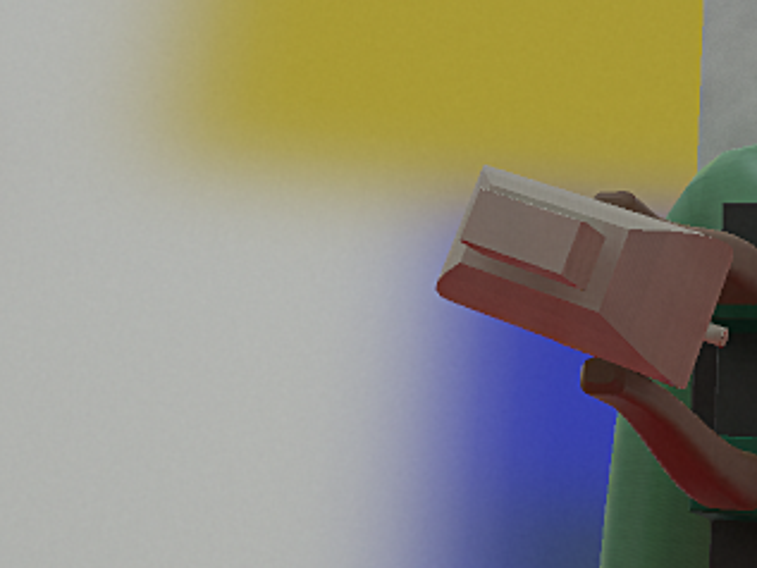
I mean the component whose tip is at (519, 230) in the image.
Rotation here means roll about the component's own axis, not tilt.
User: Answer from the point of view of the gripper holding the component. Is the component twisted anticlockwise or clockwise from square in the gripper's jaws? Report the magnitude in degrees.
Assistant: 18° anticlockwise
